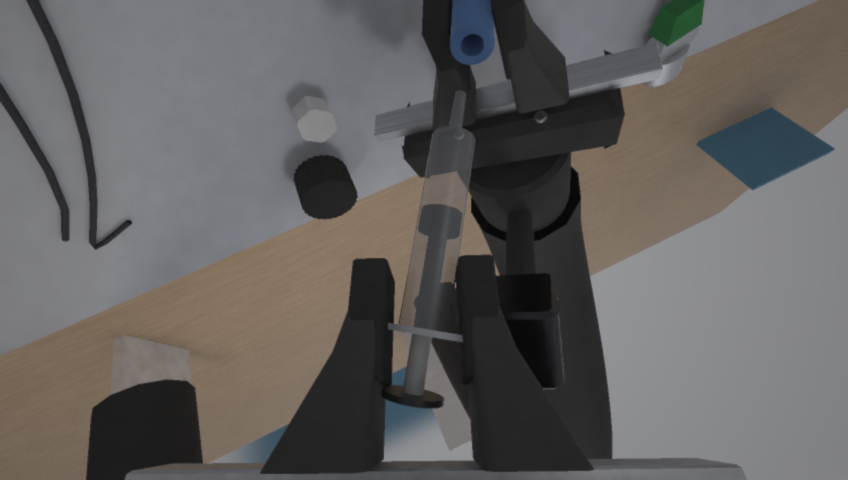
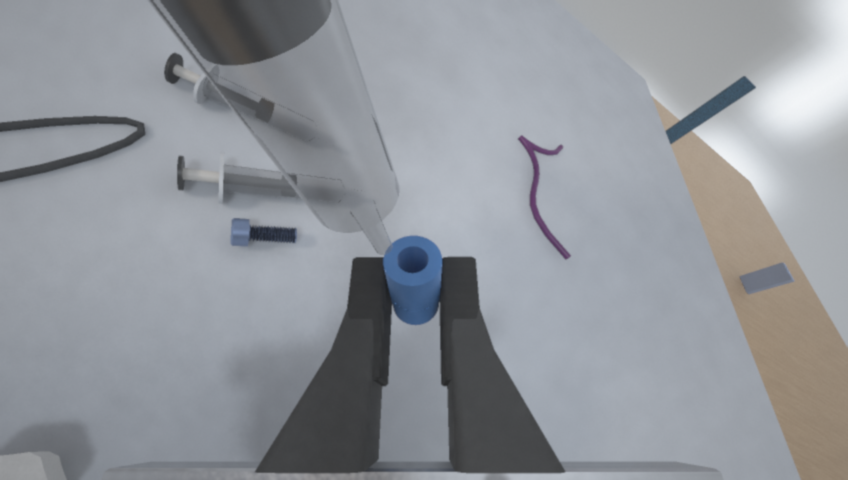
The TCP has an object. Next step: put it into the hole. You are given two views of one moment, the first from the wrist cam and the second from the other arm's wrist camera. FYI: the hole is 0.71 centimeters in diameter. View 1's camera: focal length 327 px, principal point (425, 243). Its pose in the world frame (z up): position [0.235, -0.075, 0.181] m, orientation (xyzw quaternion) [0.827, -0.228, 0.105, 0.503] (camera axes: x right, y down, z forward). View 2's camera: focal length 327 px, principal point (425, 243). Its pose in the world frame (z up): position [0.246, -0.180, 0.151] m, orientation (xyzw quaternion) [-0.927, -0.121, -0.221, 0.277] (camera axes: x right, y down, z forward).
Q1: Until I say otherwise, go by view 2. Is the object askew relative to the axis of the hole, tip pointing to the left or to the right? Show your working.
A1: Tip at (383, 247)
30 mm back along its center line: (311, 110)
If it were straight, that would be at (352, 92)
The difference has a component of 42.6 px to the left
At about 9.61 px/mm, that's 42.6 / 9.61 = 4.4 mm
Its back end leans asin(4.4 / 30) = 8° that way, so its tip points to the right
Final answer: right

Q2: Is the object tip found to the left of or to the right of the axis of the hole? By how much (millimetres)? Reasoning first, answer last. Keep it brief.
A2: Tip at (383, 247), hole at (412, 259)
Gap along the axis ≈ 12.7 mm
Pushed straight in, it lands at (390, 279)
Its miss has a component of 24.8 px to the left
Scale that way ≈ 4.57 px/mm
Offset = 24.8 / 4.57 = 5.4 mm
Final answer: left, 5.4 mm

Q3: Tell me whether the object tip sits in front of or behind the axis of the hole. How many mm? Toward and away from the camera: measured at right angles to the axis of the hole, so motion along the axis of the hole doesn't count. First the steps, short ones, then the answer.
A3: View 2: tip at (383, 247), hole at (412, 259)
View 1: tip at (460, 94), hole at (472, 45)
Let g be the gap along the axis, d the offset away from view 2's camera, and s the offset to the right in view 2
s ≈ -5.4 mm
In view 2 it looks 2.6 mm out along the axis: 0.52 g + 0.85 d + 0.06 s = 2.6
In view 1 it looks 12.5 mm out along the axis: 0.6 g - 0.73 d - 0.33 s = 12.5
Solving: g = 12.6 mm, d = -4.3 mm
Final answer: in front, 4.3 mm

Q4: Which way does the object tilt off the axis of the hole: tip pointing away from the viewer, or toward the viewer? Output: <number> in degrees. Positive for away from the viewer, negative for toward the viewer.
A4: +3
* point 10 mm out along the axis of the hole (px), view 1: (471, 69)
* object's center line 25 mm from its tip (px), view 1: (448, 168)
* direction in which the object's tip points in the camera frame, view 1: [0.16, -0.95, 0.25]
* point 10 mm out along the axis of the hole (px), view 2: (410, 233)
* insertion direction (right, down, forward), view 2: [0.01, 0.56, 0.83]
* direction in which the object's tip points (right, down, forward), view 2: [0.14, 0.49, 0.86]
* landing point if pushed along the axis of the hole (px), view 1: (461, 64)

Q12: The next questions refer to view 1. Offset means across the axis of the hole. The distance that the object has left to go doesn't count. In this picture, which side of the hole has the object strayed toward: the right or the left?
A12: It has strayed toward the left.

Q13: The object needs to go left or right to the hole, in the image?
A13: Right

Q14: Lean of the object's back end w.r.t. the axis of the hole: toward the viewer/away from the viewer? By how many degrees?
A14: away, 7 degrees
